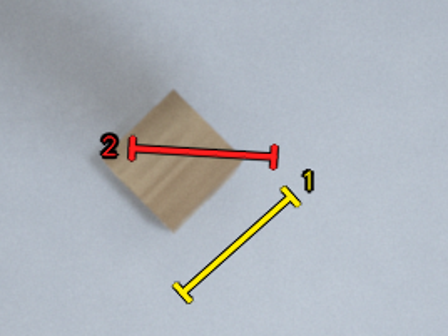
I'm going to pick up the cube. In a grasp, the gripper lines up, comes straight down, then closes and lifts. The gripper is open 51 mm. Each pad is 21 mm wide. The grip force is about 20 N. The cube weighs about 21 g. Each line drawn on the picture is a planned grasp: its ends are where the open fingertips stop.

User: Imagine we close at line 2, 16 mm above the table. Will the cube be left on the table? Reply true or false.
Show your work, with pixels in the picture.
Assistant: Open fingertips: [132, 148] and [273, 157]
Way in: a finger hits the cube at [122, 168].
Answer: true
